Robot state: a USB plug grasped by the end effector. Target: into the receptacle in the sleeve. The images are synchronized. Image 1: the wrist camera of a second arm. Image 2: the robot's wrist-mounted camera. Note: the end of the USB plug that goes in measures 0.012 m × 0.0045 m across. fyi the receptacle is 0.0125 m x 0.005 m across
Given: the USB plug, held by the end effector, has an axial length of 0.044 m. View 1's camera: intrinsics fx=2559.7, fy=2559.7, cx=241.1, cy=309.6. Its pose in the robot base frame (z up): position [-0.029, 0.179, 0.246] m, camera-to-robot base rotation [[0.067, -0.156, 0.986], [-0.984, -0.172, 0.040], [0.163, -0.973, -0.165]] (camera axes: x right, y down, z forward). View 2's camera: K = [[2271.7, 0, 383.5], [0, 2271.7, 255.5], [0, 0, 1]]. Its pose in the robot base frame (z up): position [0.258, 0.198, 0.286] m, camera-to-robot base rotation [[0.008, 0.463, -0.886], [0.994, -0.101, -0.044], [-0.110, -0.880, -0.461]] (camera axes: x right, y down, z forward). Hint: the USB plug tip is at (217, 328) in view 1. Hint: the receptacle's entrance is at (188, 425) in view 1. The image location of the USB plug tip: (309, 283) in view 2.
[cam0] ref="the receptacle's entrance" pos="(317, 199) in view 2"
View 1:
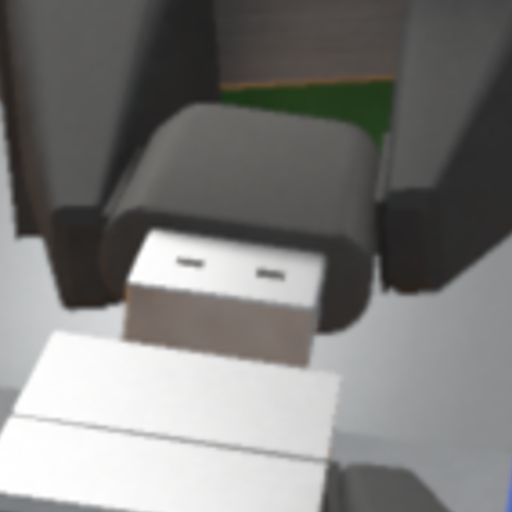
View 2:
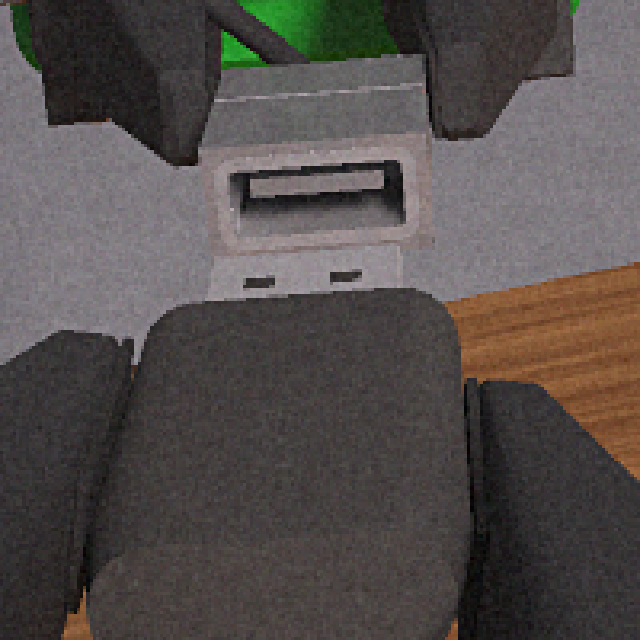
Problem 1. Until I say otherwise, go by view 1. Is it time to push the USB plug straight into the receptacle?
Yes. It's lined up and straight, so push it straight in.

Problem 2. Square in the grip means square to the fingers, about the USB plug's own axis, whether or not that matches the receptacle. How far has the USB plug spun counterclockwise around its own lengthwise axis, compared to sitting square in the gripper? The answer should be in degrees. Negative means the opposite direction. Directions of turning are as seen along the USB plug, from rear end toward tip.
+11.6
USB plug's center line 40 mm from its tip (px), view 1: (268, 168)
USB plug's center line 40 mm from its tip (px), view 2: (276, 563)
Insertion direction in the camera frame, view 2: [0.01, -0.32, 0.95]
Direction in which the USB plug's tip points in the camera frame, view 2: [0.01, -0.32, 0.95]
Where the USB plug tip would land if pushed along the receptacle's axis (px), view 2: (319, 200)
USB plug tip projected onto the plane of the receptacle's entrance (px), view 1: (185, 427)
